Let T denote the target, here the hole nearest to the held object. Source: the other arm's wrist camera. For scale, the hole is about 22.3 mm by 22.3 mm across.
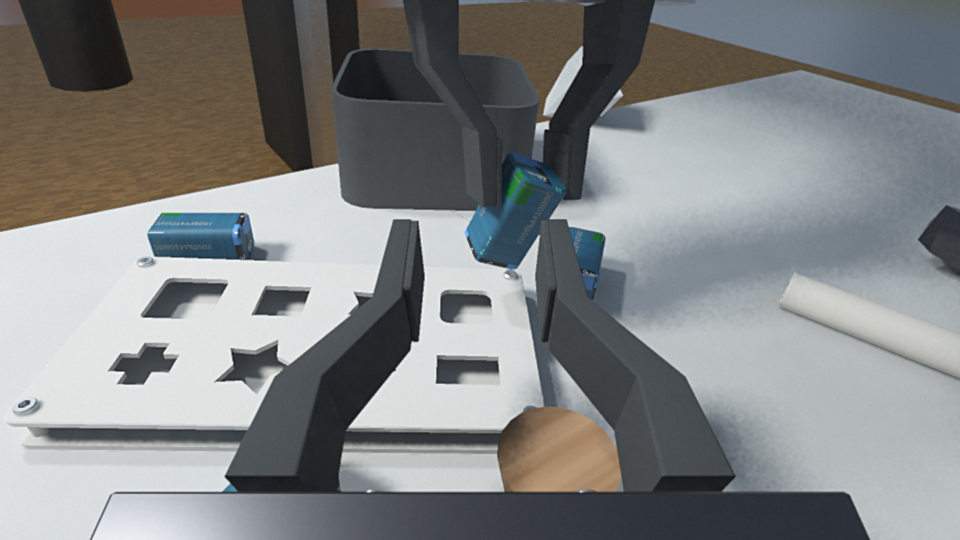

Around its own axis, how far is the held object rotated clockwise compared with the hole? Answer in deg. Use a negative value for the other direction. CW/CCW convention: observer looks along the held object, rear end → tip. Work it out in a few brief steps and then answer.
Across its tip, its midline runs from (469, 246) to (509, 255)
Matched to the hole, that would run from (468, 243) to (510, 259)
So it's rolled about 14° counterclockwise
So: -14
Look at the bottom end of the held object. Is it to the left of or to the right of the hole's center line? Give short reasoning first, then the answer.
Tip at (489, 251), hole at (466, 306)
Gap along the axis ≈ 22.7 mm
Pushed straight in, it lands at (485, 294)
Its miss has a component of 18.1 px right
Scale that way ≈ 2.33 px/mm
Offset = 18.1 / 2.33 = 7.8 mm
So: Right
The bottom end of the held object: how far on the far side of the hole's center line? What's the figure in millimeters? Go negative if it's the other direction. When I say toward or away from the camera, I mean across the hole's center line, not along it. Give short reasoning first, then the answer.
Tip at (489, 251), hole at (466, 306)
Gap along the axis ≈ 22.7 mm
Pushed straight in, it lands at (485, 294)
Its miss has a component of 13.2 px to the far side
Scale that way ≈ 1.46 px/mm
Offset = 13.2 / 1.46 = 9.0 mm
So: 9.0
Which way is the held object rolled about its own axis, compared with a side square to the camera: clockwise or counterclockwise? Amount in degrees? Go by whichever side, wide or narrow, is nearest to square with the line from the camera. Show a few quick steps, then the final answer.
Across its tip, its midline runs from (469, 246) to (509, 255)
Square to the camera, that would run from (469, 239) to (509, 263)
So it's rolled about 33° counterclockwise
So: 33° counterclockwise
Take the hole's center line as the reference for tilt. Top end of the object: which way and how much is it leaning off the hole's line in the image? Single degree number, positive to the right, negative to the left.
22°
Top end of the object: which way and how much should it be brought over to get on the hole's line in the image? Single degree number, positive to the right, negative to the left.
-22°
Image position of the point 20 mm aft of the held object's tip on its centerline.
(512, 212)
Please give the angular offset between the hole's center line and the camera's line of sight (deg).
51
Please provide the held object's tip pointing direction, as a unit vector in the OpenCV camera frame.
[-0.44, 0.74, 0.51]
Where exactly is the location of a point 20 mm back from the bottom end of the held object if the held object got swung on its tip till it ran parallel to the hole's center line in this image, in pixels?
(494, 208)
